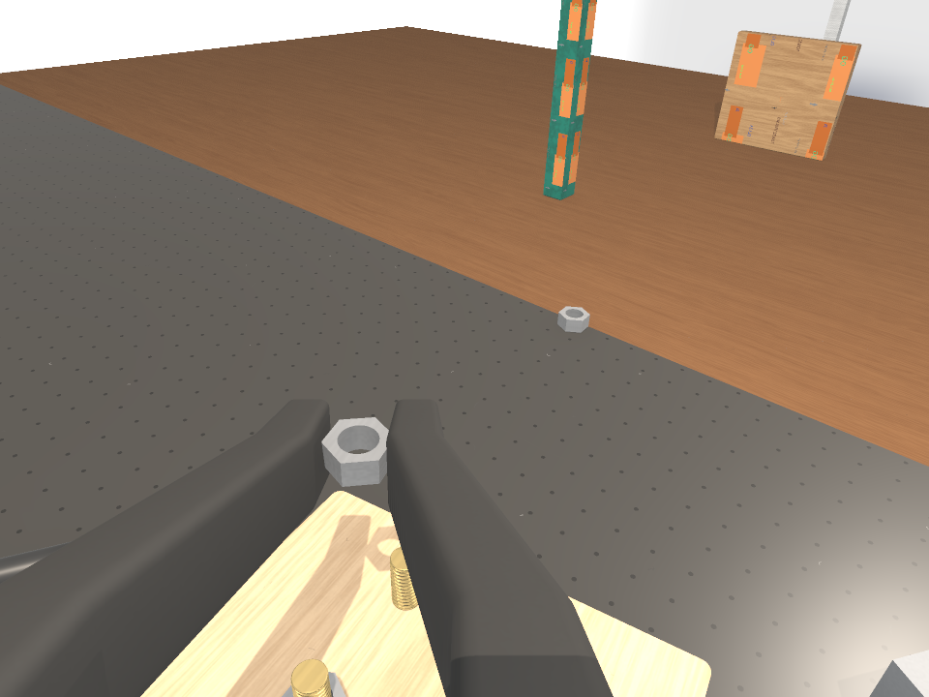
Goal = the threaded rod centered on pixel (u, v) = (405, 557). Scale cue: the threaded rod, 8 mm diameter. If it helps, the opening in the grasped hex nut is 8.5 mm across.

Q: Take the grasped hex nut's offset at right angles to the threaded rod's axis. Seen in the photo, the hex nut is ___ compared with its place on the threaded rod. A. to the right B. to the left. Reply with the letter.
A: B
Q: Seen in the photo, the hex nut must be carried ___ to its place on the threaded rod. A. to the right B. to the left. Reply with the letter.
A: A
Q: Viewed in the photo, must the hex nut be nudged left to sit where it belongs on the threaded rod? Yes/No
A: No
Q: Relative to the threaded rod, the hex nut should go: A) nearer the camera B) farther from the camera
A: B
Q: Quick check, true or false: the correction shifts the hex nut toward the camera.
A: False
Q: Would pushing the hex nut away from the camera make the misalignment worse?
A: No
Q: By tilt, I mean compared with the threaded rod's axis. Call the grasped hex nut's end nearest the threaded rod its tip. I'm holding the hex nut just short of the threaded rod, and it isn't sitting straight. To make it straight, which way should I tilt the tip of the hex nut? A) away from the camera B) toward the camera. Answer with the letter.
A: B
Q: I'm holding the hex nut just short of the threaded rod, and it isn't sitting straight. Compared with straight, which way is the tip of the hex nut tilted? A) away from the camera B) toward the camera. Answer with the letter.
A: A
